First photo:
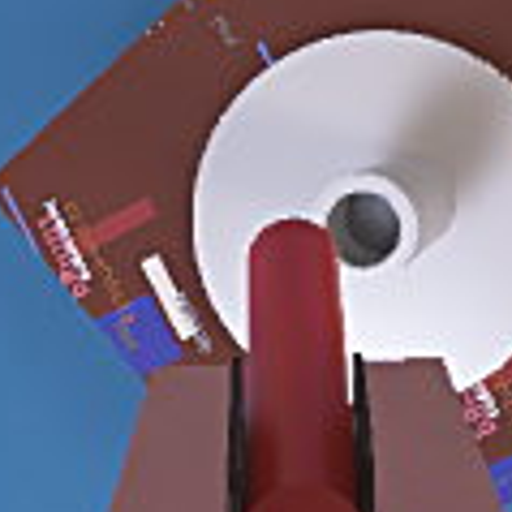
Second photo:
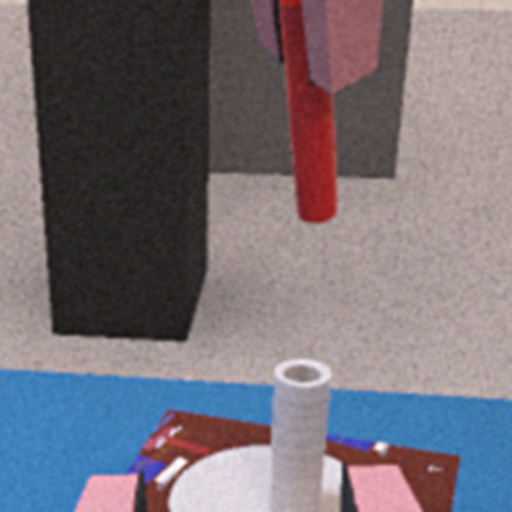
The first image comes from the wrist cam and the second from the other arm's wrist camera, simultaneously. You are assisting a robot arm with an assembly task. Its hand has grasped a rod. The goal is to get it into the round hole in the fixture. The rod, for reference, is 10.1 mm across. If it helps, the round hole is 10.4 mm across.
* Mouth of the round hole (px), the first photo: (361, 229)
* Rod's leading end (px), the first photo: (293, 259)
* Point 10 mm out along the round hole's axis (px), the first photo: (348, 237)
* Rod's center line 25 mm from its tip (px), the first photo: (296, 360)
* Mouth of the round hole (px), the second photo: (302, 372)
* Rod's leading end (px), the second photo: (317, 210)
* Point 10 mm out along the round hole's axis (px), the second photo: (305, 339)
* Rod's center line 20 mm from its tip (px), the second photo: (313, 143)
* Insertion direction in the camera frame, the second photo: [0.02, 0.83, 0.55]
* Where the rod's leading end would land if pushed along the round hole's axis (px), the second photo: (306, 371)
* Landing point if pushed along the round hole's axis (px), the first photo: (362, 220)
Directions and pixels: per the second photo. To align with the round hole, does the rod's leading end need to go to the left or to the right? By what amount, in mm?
1 mm left
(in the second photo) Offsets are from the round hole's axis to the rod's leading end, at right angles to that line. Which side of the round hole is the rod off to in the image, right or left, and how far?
Right, 1 mm
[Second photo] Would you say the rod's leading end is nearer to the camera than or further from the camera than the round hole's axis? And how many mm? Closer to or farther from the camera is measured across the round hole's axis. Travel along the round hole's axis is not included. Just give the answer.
1 mm further
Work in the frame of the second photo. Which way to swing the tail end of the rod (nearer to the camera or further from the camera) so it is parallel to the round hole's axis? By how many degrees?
20° further
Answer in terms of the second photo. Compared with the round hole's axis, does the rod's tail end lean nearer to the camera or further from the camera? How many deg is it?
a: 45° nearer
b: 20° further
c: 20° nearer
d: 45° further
c
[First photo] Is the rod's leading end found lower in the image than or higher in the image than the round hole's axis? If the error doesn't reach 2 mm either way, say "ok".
ok
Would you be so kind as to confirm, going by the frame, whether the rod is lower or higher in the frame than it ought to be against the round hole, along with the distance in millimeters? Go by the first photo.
Higher, 1 mm
